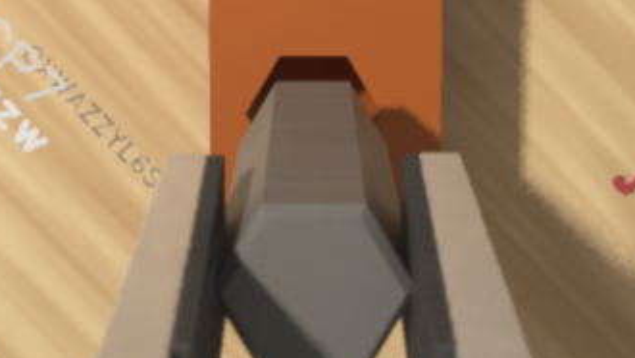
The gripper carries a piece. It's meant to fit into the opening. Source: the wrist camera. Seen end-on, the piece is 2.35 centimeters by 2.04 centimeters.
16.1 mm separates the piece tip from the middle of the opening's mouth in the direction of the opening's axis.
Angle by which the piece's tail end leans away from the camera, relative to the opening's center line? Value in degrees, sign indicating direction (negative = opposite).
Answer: 0

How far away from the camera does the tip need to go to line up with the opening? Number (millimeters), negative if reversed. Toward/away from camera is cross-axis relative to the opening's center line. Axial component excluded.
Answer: 0.0

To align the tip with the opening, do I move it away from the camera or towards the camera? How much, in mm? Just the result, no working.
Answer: 0.0 mm

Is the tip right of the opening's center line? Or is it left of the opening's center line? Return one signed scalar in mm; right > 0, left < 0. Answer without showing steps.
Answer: -0.1
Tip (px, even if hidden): (312, 142)
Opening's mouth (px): (313, 113)
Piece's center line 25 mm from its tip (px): (313, 195)
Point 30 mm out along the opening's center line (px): (313, 170)
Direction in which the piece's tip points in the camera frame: [0.00, -0.10, 0.99]
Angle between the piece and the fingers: 8 degrees
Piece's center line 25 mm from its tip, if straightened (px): (312, 196)
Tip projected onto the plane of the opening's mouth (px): (312, 114)
